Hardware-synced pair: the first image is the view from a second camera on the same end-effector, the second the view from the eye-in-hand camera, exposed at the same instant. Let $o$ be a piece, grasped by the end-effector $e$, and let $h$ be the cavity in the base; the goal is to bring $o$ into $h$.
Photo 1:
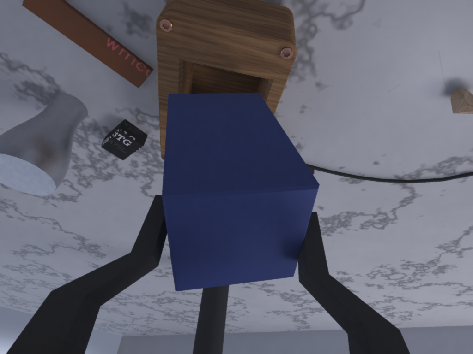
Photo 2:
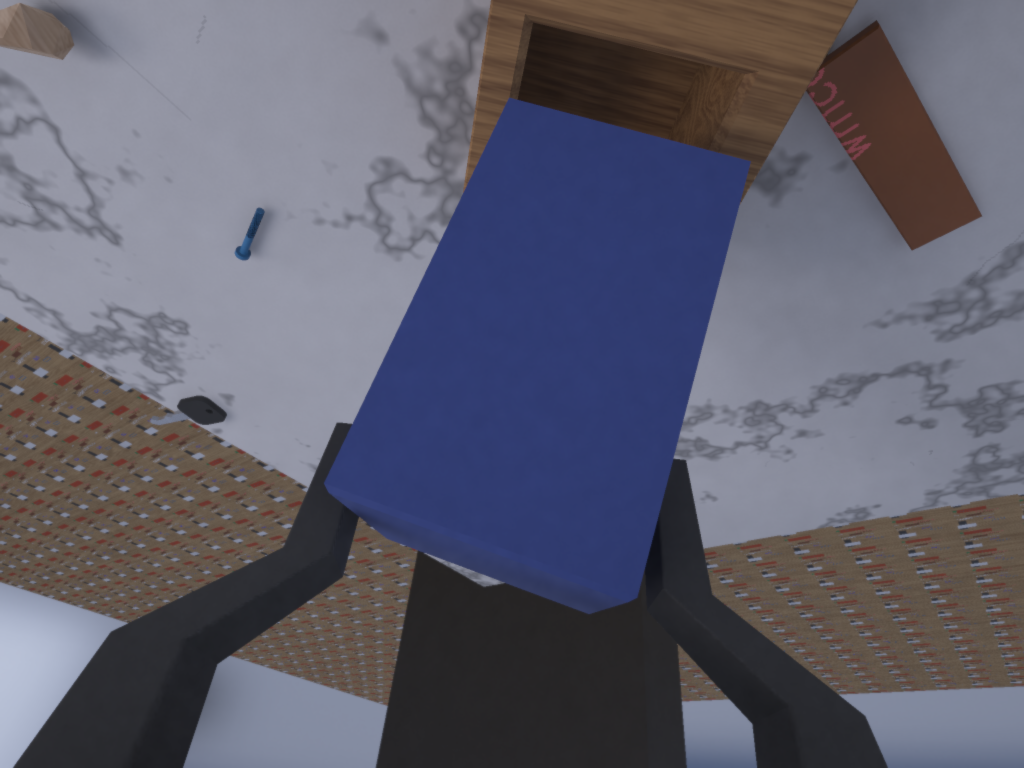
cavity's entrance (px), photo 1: (220, 106)
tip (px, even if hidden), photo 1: (214, 133)
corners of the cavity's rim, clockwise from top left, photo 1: (182, 62), (269, 81), (249, 141), (180, 127)
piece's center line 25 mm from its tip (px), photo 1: (220, 156)
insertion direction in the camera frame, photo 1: [0.09, -0.78, 0.62]
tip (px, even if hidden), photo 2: (609, 206)
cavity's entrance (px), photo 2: (607, 152)
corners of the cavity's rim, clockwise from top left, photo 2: (532, 26), (746, 78), (663, 247), (495, 211)
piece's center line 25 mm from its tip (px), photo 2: (576, 298)
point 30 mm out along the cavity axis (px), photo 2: (607, 228)
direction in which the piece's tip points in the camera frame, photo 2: [0.33, -0.87, 0.36]
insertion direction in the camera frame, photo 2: [0.09, -0.78, 0.62]
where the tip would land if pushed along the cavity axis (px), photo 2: (608, 150)
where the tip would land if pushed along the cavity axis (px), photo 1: (219, 107)

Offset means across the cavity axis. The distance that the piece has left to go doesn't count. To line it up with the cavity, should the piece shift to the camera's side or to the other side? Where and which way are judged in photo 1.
the camera's side

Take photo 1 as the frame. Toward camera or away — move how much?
1 mm toward the camera.

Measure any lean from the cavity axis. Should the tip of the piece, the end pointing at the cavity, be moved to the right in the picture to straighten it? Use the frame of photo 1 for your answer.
Yes

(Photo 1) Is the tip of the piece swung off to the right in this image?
No.

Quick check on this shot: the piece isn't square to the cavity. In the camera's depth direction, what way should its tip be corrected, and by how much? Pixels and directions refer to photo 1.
Toward the camera, 18°

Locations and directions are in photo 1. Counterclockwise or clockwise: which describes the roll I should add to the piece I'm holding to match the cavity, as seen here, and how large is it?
Clockwise, 7°.

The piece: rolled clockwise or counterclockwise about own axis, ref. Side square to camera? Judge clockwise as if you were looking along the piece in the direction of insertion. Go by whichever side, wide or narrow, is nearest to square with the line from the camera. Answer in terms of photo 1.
clockwise

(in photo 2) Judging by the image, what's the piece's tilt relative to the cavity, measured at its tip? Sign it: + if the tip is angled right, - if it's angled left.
16°

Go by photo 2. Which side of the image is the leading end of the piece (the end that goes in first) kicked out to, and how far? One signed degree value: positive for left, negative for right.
-16°
